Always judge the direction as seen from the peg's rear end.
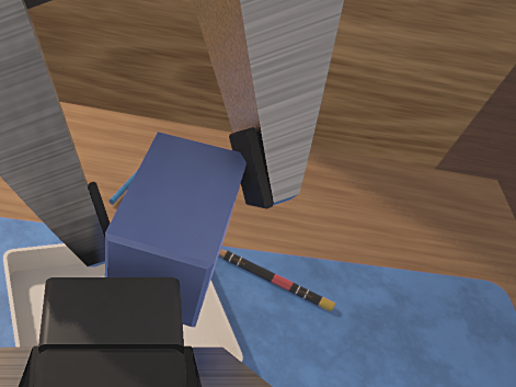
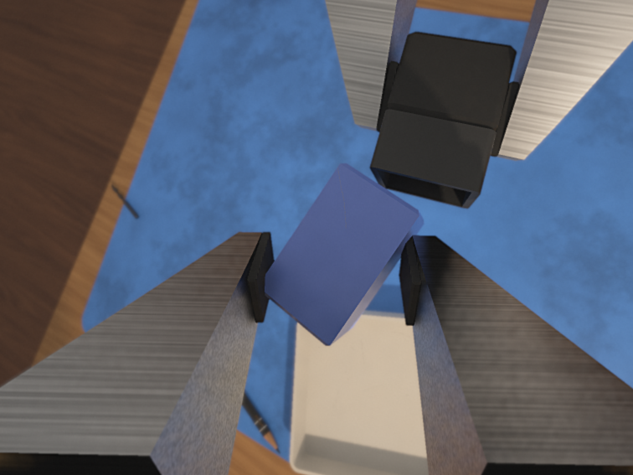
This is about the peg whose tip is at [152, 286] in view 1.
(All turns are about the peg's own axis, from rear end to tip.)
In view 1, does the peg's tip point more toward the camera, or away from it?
toward
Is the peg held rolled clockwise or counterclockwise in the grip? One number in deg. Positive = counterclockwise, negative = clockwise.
17
